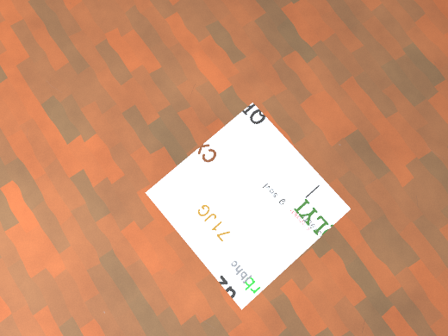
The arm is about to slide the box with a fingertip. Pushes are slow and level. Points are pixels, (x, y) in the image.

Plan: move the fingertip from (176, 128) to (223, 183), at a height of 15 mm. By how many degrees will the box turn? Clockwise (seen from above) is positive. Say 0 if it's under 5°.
0
